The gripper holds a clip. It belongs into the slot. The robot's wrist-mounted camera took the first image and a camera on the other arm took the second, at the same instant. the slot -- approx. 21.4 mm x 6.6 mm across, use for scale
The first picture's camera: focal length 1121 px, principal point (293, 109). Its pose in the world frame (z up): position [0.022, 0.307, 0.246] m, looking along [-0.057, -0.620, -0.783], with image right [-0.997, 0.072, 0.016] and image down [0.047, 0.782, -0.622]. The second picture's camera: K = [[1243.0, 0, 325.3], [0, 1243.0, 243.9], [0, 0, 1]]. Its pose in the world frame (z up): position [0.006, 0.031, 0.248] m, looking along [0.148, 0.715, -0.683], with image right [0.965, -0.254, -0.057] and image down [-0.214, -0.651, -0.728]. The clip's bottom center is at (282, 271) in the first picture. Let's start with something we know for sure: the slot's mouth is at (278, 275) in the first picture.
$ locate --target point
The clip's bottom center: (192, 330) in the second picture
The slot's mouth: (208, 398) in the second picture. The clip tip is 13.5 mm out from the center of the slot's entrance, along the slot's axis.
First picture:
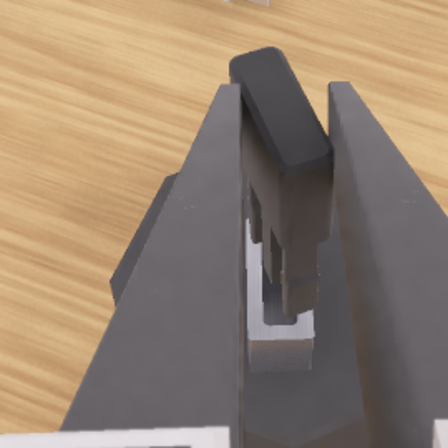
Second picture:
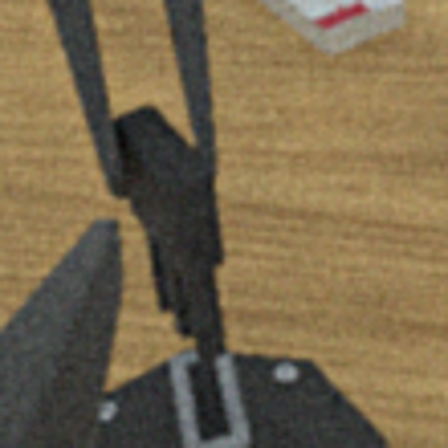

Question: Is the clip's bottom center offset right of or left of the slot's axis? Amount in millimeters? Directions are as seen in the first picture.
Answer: 0.7 mm right
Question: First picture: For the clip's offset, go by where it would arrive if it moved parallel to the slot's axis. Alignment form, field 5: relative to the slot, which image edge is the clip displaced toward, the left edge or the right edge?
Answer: Right edge
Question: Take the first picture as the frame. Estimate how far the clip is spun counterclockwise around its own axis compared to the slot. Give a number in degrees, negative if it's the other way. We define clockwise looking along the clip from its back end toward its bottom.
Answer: 20
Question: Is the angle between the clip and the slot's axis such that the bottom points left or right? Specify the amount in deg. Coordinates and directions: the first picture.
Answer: 1° right
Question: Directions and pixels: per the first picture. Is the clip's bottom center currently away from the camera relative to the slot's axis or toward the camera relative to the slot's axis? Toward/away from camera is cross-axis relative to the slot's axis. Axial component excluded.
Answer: Toward
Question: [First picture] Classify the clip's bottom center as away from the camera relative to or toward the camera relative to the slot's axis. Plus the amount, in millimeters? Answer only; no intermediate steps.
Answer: 6.8 mm toward
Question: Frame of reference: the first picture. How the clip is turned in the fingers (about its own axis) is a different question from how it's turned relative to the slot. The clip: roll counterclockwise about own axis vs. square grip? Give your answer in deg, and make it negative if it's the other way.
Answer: 20
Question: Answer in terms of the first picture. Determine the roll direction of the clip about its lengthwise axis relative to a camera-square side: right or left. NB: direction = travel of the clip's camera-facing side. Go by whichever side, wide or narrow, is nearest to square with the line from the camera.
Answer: Right
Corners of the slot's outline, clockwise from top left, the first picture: (260, 229), (293, 229), (298, 324), (263, 325)
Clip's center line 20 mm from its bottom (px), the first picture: (281, 209)
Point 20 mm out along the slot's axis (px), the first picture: (279, 220)
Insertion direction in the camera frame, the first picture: [-0.02, 0.62, 0.78]
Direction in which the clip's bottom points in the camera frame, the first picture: [0.00, 0.63, 0.78]
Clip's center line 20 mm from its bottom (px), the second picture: (180, 258)
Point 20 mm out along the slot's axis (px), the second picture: (195, 331)
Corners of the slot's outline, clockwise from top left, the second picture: (184, 363), (216, 357), (233, 436), (199, 443)
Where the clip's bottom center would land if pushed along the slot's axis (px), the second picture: (201, 374)
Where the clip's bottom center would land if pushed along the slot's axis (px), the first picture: (282, 306)
